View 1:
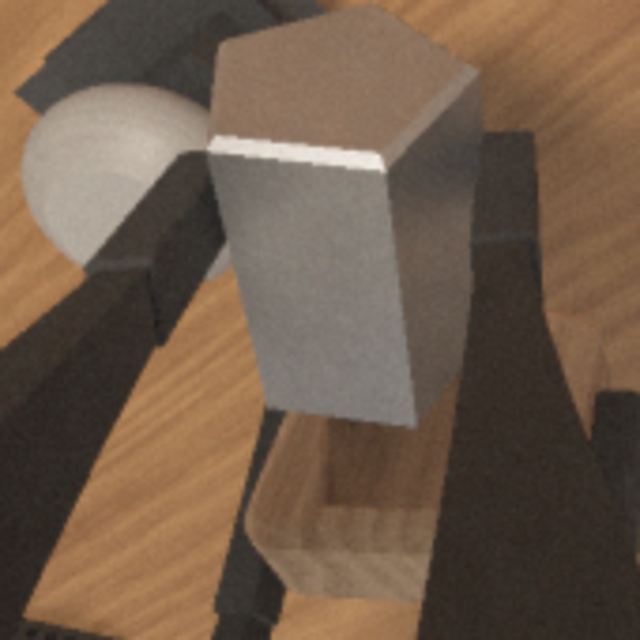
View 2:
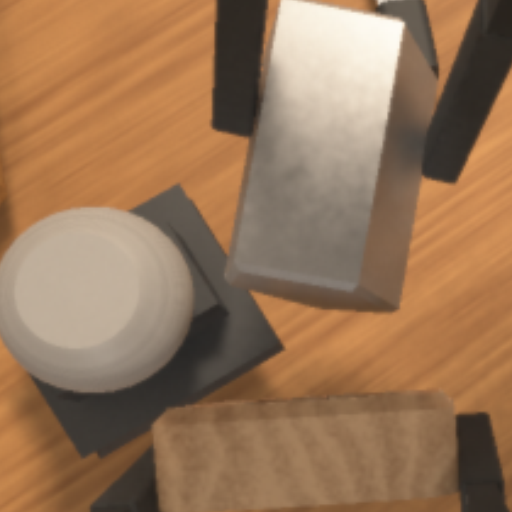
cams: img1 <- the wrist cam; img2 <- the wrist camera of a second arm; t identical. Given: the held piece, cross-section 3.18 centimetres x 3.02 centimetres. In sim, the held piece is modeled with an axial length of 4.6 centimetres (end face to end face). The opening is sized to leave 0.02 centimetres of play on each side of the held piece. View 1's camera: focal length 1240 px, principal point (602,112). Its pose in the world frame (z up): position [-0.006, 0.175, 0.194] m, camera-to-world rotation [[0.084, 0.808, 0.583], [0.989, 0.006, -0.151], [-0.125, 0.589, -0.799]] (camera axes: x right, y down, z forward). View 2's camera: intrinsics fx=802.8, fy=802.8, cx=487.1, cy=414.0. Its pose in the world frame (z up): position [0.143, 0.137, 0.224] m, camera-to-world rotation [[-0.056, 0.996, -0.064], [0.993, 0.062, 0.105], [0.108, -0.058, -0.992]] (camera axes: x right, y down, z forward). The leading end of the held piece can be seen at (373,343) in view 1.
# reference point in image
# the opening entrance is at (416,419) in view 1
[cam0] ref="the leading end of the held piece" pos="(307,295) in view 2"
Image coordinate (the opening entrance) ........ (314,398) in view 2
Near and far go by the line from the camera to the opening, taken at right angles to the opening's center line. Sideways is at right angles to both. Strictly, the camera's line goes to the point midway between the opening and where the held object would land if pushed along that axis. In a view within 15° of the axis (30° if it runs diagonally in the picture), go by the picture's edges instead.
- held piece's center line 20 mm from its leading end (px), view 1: (357,237)
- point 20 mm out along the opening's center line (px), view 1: (369,334)
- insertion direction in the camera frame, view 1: [0.22, 0.74, 0.64]
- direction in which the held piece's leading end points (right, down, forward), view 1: [-0.02, 0.78, 0.62]
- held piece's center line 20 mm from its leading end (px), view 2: (326,183)
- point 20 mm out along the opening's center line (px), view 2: (307,284)
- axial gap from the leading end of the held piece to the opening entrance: 18 mm
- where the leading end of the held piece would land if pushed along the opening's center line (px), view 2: (314,398)
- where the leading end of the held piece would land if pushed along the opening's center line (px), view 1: (415,419)
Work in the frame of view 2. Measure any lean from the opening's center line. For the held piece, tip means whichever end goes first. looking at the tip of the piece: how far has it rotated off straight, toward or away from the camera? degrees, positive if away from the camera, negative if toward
-3°
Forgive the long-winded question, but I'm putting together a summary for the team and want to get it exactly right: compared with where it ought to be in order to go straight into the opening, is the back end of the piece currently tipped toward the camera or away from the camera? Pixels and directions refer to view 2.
Away
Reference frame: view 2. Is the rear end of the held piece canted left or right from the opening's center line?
right
